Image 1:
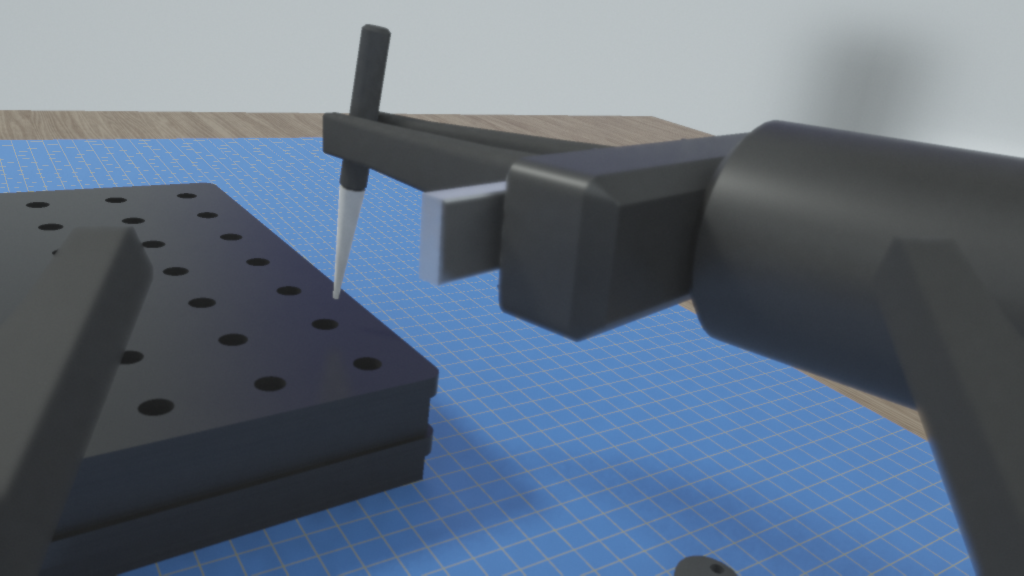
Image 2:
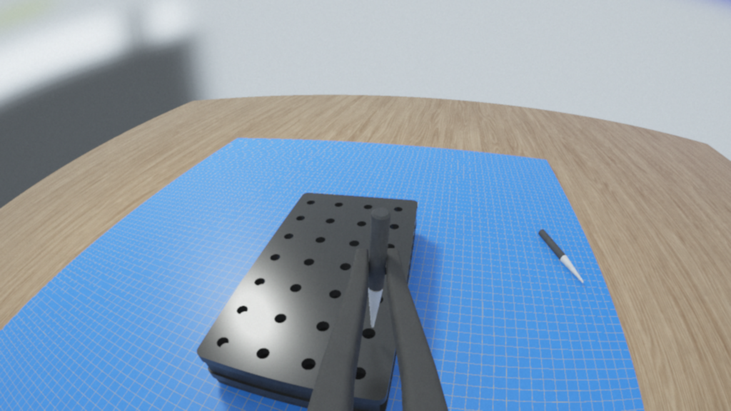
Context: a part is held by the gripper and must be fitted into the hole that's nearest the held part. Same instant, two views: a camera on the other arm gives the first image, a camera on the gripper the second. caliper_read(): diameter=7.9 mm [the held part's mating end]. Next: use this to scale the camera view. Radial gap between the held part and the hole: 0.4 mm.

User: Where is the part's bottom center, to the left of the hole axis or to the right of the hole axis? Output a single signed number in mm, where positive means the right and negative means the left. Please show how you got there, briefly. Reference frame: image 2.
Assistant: Bottom at (372, 326), hole at (368, 333)
Gap along the axis ≈ 9.5 mm
Pushed straight in, it lands at (372, 335)
Its miss has a component of 4.0 px to the right
Scale that way ≈ 1.61 px/mm
Offset = 4.0 / 1.61 = 2.5 mm
Final answer: 2.5
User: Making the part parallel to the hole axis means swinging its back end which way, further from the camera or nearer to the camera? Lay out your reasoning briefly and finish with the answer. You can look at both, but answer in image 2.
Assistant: Bottom at (372, 326)
50 mm back along its center line: (376, 269)
If it were straight, that would be at (370, 264)
The difference has a component of 5.3 px nearer to the camera
At about 1.32 px/mm, that's 5.3 / 1.32 = 4.0 mm
Its back end leans asin(4.0 / 50) = 5° that way, so its bottom points further from the camera
Final answer: Further
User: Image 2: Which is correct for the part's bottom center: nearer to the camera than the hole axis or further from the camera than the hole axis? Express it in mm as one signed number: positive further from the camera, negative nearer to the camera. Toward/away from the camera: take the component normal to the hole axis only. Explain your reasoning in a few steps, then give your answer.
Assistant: Image 2: bottom at (372, 326), hole at (368, 333)
Image 1: bottom at (335, 297), hole at (325, 324)
Let g be the gap along the axis, d the offset away from image 2's camera, and s the offset to the right in image 2
s ≈ 2.5 mm
In image 2 it looks 4.3 mm out along the axis: 0.6 g + 0.8 d - 0.01 s = 4.3
In image 1 it looks 8.6 mm out along the axis: 0.91 g + 0.33 d + 0.26 s = 8.6
Solving: g = 9.3 mm, d = -1.6 mm
Final answer: -1.6
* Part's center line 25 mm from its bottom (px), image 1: (346, 225)
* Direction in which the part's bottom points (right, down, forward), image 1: [-0.22, 0.90, 0.37]
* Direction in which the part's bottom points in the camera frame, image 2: [-0.03, 0.81, 0.58]
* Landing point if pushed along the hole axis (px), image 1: (334, 324)
